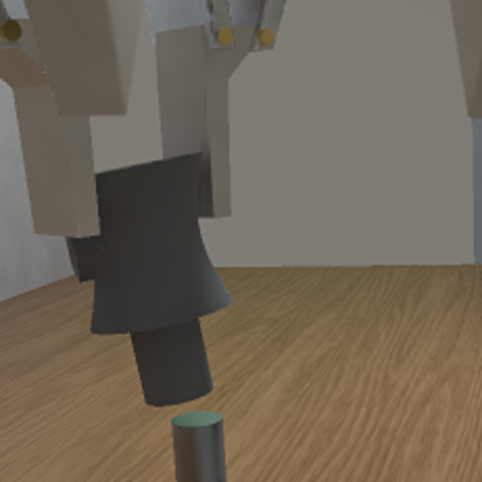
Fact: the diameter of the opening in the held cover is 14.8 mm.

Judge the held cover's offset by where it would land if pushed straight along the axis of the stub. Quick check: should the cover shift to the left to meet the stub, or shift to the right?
It should shift to the right.
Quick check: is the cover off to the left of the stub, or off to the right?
It's off to the left.
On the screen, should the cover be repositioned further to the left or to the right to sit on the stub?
It should be repositioned further to the right.
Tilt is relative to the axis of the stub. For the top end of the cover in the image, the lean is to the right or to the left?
left
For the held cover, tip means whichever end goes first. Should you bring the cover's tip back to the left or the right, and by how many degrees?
The left, 8°
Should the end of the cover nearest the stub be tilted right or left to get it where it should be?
left
